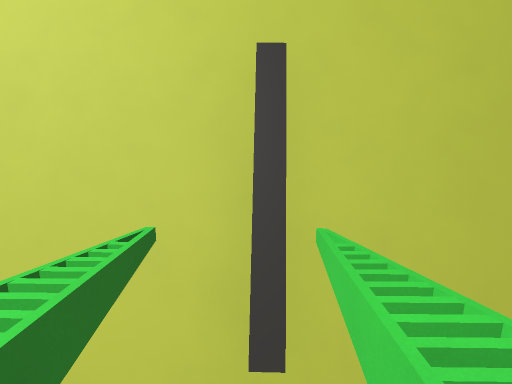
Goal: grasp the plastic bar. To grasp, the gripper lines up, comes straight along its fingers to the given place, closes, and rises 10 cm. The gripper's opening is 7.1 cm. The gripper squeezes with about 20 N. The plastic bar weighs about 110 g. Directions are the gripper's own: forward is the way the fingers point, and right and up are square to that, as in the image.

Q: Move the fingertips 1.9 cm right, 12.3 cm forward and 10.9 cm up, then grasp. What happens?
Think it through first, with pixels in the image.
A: Open fingertips: (224, 35) and (320, 35)
Their height above the table: 2.1 cm
Way in: clear.
Between the pads: nothing. They close 0.3 cm to the side of it.
Answer: The fingers miss it, and close on air.

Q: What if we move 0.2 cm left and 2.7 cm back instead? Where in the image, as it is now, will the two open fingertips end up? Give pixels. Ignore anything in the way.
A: (126, 260) and (322, 261)

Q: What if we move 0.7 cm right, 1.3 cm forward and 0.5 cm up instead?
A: (177, 214) and (326, 215)

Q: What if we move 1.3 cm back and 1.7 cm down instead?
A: (148, 283) and (319, 285)

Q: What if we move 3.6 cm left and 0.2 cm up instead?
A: (73, 227) and (233, 229)
